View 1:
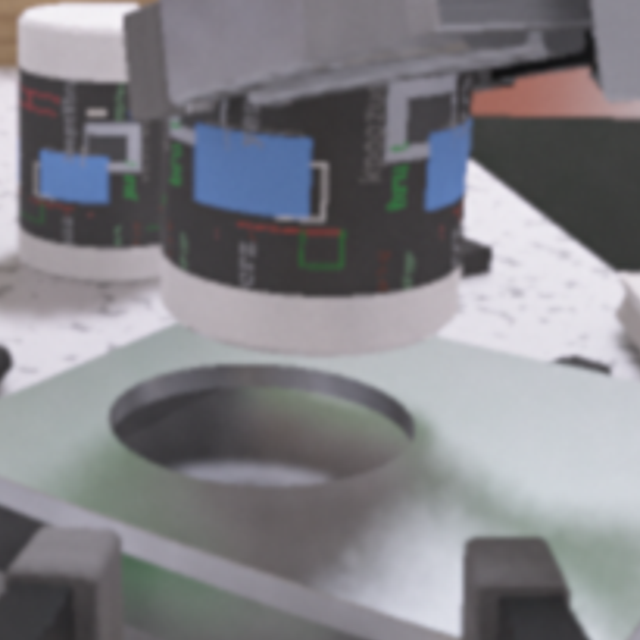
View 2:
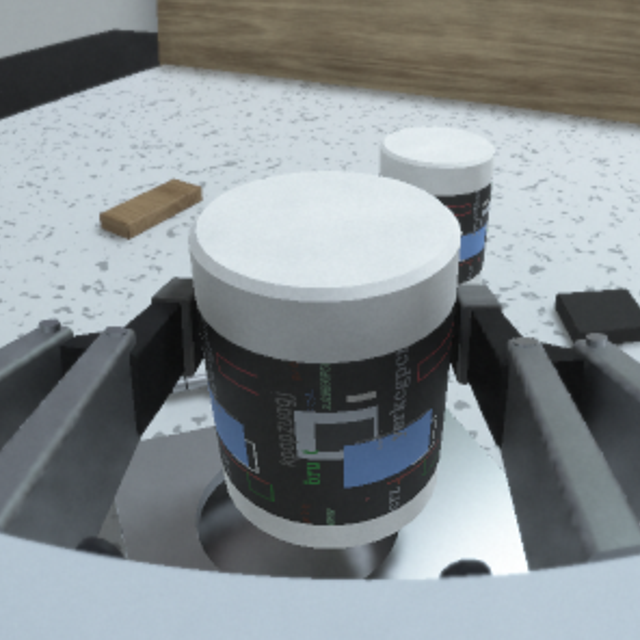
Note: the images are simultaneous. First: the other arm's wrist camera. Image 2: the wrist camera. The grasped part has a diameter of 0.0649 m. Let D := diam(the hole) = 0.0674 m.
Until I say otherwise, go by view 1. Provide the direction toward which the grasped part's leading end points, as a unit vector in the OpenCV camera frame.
[-0.05, 0.97, 0.23]

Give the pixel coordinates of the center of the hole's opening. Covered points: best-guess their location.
[262, 418]

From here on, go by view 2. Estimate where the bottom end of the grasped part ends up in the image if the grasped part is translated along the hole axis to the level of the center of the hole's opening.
[331, 514]

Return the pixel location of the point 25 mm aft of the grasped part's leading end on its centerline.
[329, 412]

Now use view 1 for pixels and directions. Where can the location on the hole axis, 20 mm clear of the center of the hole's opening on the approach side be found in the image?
[265, 332]

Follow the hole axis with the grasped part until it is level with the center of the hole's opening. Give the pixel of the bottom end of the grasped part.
[304, 408]

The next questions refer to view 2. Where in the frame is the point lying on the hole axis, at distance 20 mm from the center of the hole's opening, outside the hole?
[294, 476]

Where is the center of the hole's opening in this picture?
[297, 514]

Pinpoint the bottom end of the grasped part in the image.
[331, 468]

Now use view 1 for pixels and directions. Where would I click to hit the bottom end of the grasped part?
[309, 306]

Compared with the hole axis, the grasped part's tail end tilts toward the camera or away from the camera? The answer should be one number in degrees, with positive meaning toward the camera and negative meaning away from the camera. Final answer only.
0

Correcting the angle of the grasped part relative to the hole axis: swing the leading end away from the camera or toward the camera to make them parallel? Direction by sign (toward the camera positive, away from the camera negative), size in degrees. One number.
0
